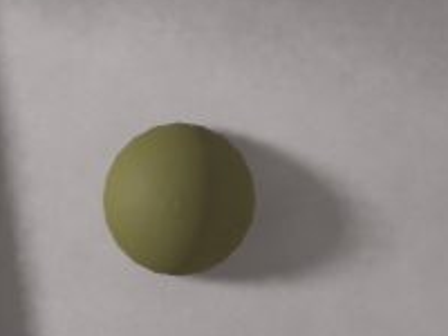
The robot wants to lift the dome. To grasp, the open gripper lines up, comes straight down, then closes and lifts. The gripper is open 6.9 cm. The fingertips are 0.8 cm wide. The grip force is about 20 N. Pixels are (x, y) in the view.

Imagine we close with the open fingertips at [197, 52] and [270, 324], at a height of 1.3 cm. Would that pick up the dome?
No
